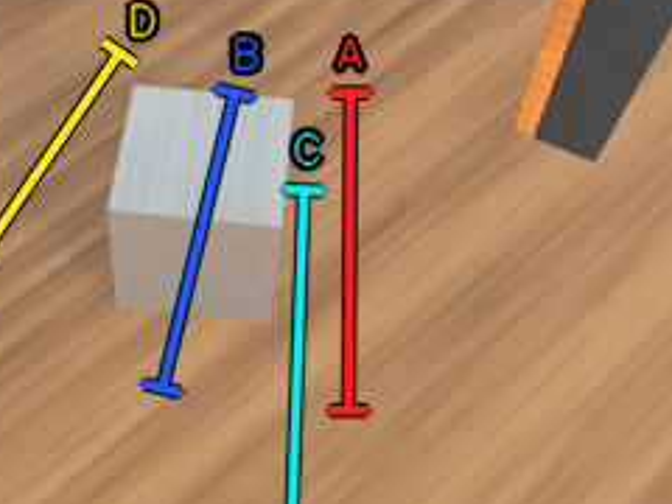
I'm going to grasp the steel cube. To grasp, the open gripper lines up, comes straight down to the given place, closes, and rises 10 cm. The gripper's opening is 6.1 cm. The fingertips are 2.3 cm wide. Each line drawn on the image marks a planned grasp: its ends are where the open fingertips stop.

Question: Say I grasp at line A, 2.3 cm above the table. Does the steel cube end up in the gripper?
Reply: No.
